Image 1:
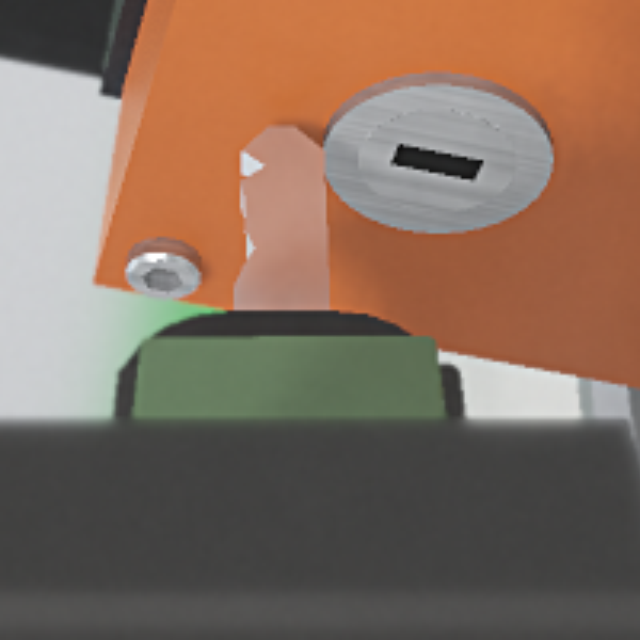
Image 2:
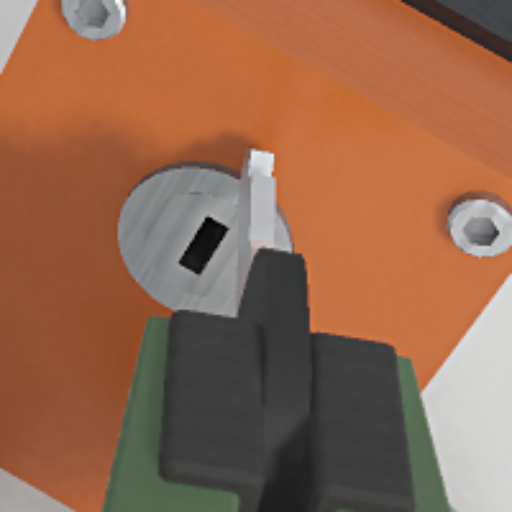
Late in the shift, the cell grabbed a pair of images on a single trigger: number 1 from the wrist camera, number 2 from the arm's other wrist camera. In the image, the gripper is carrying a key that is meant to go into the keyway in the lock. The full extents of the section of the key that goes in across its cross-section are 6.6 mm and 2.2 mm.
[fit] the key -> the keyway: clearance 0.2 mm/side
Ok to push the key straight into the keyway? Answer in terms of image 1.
Not yet. Tilt the key's tail end 3 degrees left and 12 degrees to the far side, pivoting on its leading end. Turn it 14 degrees clockwise, as seen from its tail end. Move the key 12.4 mm right and 3.0 mm to the far side. Then slide it straight in.
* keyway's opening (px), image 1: (437, 162)
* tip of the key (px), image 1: (281, 137)
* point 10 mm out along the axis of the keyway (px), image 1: (440, 269)
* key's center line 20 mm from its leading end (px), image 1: (281, 325)
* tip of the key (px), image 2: (256, 157)
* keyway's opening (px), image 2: (203, 245)
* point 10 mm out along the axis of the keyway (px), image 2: (179, 309)
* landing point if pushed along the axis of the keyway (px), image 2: (257, 154)
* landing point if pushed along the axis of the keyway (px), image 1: (281, 132)
